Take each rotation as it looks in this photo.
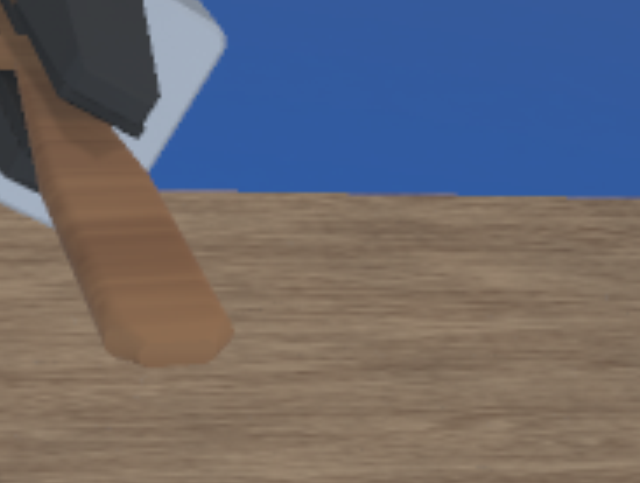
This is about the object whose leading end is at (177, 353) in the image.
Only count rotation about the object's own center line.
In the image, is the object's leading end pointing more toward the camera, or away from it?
toward
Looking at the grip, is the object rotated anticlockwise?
yes
